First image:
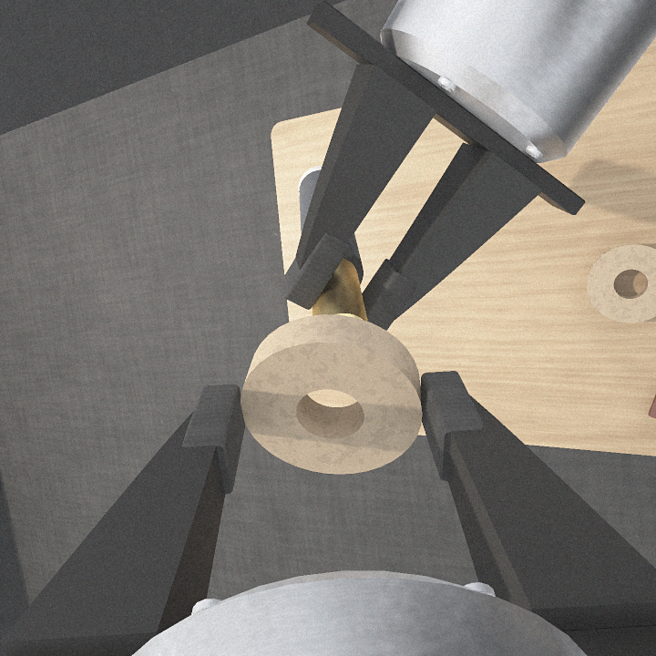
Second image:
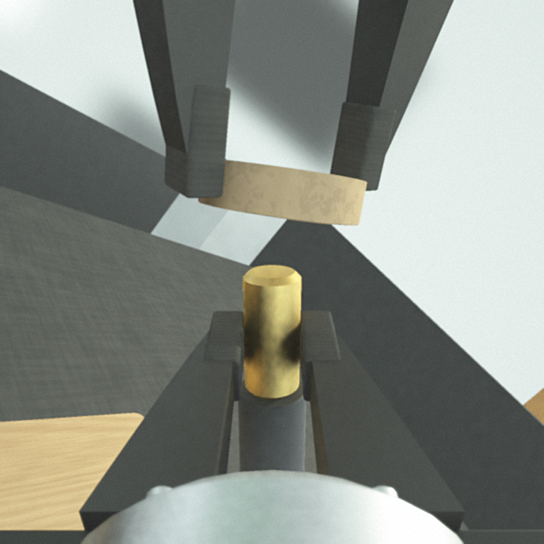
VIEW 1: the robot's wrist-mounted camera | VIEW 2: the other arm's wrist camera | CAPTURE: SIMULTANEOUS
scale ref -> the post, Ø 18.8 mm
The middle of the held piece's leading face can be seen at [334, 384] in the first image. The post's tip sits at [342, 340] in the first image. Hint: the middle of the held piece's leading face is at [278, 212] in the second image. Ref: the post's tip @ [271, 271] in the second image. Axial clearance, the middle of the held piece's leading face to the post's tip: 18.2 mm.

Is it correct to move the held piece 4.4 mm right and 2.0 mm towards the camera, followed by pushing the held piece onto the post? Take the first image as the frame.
Not yet. Tilt the held piece's tail end 9° right, pivoting on its leading end. Then make that move, and guide it straight on.
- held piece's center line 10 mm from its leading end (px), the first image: [330, 407]
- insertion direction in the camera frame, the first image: [-0.06, -0.59, 0.81]
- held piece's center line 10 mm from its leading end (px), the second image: [283, 180]
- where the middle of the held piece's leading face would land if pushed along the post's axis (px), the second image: [278, 267]
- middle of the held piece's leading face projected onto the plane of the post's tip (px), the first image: [330, 346]
